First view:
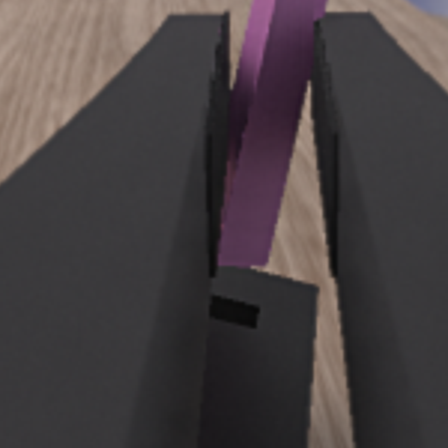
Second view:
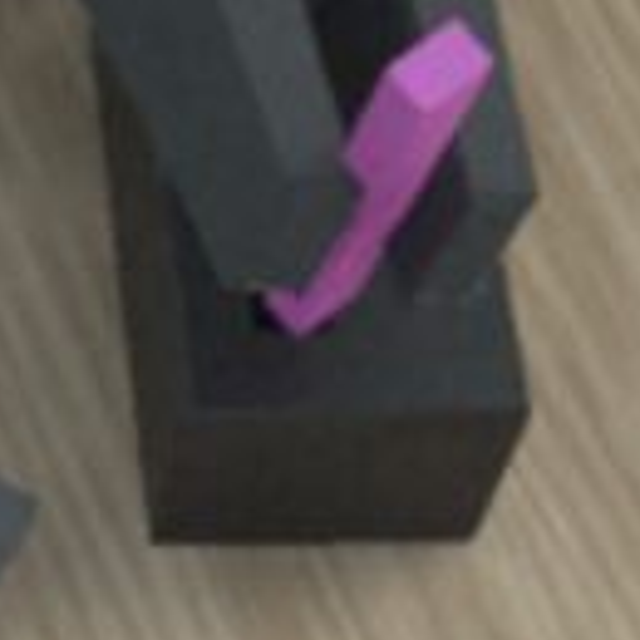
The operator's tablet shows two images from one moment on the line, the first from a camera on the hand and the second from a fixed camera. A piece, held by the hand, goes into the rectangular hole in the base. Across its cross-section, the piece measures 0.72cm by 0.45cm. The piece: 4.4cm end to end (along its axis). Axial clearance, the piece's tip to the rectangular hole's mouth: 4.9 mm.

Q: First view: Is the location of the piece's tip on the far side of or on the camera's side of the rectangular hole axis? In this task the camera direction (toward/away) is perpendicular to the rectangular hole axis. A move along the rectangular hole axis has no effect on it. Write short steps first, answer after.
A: The first view: tip at x=231, y=259, rectangular hole at x=225, y=309
The second view: tip at x=311, y=295, rectangular hole at x=289, y=309
Let g be the gap along the axis, d the offset away from the first view's camera, and s the offset to the right in the first view
s ≈ -0.7 mm
In the first view it looks 5.2 mm out along the axis: 0.86 g + 0.51 d = 5.2
In the second view it looks 1.7 mm out along the axis: 0.6 g - 0.74 d - 0.32 s = 1.7
Solving: g = 4.9 mm, d = 2.0 mm
Final answer: far side
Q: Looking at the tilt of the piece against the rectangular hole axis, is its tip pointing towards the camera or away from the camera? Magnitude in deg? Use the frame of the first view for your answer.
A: towards, 12 degrees
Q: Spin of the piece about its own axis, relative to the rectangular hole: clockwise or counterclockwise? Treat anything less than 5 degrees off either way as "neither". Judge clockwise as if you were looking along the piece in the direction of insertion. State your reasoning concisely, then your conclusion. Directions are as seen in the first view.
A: Across its tip, its midline runs from x=203, y=258 to x=257, y=260
Matched to the rectangular hole, that would run from x=199, y=251 to x=262, y=266
So it's rolled about 37° counterclockwise
Final answer: counterclockwise
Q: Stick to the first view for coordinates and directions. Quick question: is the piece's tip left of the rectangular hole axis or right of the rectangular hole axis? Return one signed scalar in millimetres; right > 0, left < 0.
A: -0.7
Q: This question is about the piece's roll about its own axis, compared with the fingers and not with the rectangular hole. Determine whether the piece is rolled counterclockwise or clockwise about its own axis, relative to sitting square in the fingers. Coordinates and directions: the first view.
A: counterclockwise
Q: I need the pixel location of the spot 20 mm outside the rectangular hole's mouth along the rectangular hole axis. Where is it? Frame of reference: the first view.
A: x=265, y=140
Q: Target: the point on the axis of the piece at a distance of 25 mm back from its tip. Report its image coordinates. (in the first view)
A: x=281, y=40
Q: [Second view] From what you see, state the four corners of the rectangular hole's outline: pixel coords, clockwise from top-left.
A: x=246, y=287, x=326, y=287, x=333, y=331, x=252, y=331
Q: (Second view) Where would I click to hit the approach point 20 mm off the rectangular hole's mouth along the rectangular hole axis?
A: x=334, y=174
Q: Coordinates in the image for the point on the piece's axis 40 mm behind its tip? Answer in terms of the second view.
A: x=427, y=89
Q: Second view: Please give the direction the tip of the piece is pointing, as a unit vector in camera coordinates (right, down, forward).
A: [-0.11, 0.30, 0.95]
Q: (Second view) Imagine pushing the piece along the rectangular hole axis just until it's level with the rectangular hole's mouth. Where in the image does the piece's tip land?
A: x=300, y=327
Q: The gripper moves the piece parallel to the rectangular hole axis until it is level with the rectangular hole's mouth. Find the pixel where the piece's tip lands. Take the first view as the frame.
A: x=221, y=298
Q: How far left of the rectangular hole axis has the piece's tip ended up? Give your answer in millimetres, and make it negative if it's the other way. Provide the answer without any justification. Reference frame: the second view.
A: -1.4
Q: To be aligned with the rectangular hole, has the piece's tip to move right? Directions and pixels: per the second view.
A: no
